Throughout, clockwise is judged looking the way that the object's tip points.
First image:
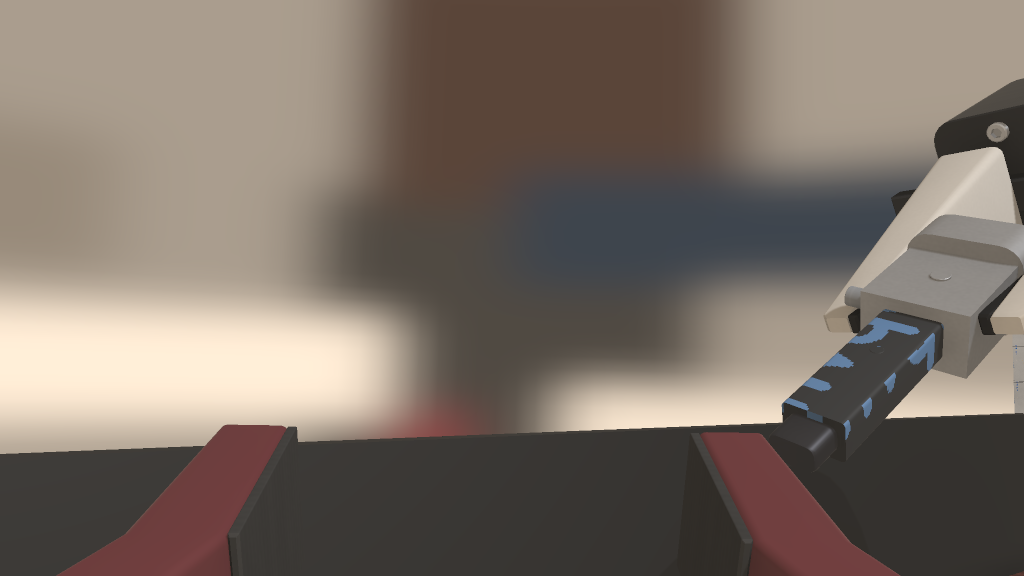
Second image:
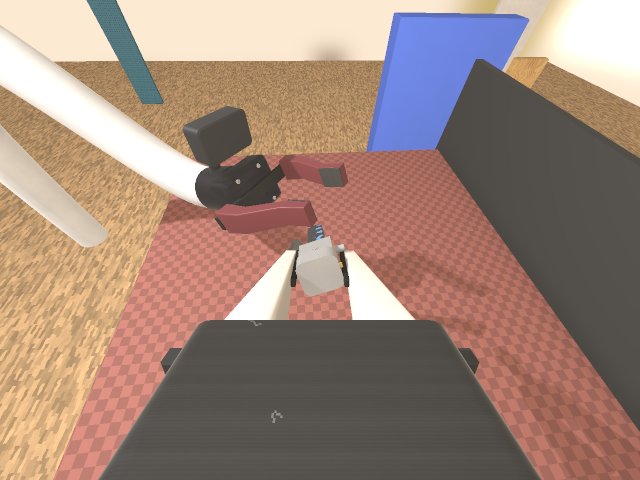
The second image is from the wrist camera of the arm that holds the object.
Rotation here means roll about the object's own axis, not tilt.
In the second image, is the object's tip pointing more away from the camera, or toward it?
away
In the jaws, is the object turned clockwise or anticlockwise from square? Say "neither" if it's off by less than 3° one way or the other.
anticlockwise
